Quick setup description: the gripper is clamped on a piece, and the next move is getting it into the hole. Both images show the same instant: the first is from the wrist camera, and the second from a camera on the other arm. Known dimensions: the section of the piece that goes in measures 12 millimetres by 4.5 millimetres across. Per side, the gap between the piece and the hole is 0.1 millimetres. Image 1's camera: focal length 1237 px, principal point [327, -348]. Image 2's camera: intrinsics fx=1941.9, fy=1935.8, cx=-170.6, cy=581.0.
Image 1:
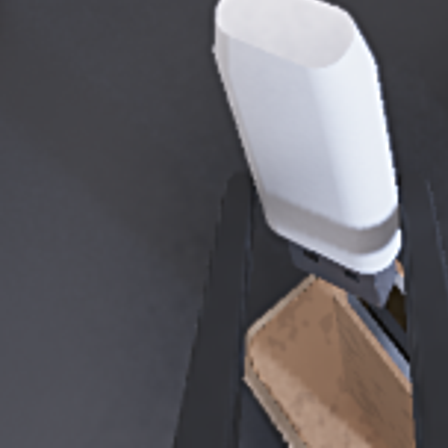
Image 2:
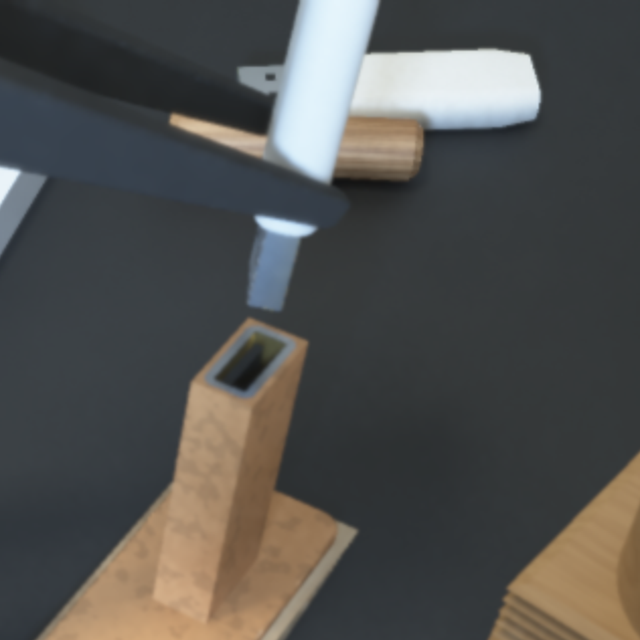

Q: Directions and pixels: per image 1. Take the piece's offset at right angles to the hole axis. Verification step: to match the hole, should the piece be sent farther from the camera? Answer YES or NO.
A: NO
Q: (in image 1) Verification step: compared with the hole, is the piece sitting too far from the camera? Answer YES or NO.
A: YES
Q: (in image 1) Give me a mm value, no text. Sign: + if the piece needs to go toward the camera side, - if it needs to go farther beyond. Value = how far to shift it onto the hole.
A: 4
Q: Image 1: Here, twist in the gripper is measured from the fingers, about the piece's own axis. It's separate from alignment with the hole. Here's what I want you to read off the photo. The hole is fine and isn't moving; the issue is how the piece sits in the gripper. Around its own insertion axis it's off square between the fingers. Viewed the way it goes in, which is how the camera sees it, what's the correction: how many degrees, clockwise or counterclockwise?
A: 28 degrees counterclockwise
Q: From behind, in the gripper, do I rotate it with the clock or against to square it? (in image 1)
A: against
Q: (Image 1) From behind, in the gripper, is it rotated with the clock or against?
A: with
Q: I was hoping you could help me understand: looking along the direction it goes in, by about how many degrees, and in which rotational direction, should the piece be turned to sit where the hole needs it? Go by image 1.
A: 24° clockwise
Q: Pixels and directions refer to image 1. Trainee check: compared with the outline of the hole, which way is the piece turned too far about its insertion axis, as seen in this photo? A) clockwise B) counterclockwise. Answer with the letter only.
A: B
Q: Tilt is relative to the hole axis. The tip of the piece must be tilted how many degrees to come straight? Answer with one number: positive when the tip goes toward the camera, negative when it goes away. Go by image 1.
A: -5°
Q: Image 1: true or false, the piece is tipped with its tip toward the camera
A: true
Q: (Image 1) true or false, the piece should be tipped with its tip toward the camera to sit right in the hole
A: false
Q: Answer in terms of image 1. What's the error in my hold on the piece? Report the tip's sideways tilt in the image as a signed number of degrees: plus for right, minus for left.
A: 4°
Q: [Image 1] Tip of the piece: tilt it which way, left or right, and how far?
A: 4° to the left
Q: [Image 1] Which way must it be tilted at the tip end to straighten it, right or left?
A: left
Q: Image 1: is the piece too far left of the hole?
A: yes
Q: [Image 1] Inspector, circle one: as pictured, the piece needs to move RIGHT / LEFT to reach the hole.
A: Right
